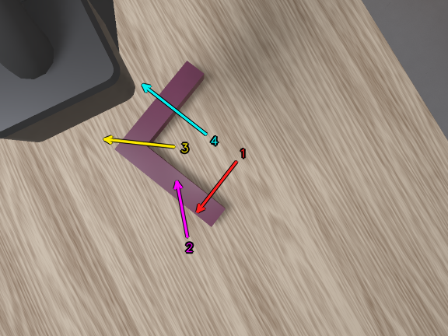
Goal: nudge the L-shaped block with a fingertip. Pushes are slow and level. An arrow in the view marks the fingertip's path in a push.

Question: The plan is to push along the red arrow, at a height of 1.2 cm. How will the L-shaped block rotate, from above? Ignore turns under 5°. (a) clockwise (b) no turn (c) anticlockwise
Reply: a
